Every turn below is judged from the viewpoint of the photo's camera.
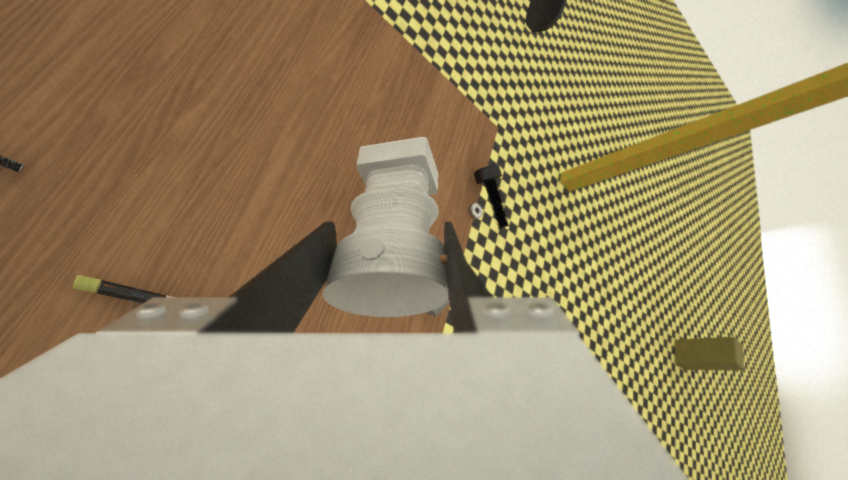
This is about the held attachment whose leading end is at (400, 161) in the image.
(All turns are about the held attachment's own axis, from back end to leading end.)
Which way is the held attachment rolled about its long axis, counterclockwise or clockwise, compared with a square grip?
Counterclockwise

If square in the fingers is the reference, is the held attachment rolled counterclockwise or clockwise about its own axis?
Counterclockwise
